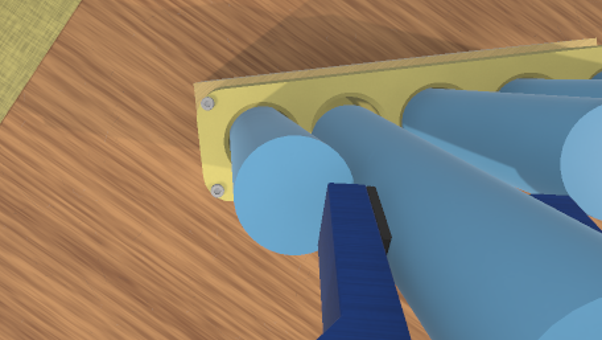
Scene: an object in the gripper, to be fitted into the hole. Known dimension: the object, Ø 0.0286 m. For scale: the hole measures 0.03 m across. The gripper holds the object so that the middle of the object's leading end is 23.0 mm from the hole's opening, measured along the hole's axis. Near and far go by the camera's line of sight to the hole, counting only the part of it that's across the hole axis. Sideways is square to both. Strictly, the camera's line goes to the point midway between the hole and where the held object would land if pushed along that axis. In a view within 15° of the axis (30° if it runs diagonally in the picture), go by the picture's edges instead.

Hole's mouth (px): [350, 131]
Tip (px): [348, 141]
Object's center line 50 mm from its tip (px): [391, 181]
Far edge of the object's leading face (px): [381, 158]
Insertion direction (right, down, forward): [0.03, -0.06, 1.00]
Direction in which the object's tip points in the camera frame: [0.06, -0.13, 0.99]
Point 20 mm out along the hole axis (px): [364, 137]
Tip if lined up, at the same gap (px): [366, 139]
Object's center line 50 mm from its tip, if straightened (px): [396, 167]
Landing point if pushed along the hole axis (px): [334, 134]
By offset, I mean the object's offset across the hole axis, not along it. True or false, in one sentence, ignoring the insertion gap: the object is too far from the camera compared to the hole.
False, it is not too far from the camera.
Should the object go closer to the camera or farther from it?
Farther
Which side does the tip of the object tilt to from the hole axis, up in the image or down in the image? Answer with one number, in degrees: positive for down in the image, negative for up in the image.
-5
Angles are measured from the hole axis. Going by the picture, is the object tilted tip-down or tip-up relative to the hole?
tip-up
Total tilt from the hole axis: 5°
